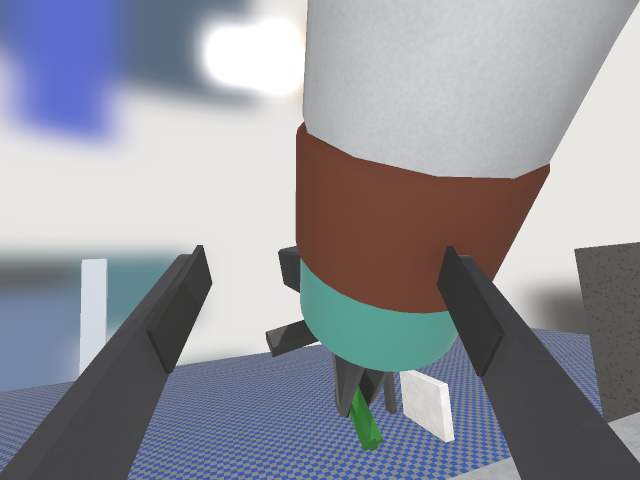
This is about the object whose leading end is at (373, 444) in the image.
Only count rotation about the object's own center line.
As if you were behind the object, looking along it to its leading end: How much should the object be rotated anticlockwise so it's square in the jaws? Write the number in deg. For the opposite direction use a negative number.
15
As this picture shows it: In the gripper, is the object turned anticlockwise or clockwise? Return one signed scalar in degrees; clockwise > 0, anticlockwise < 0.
-15
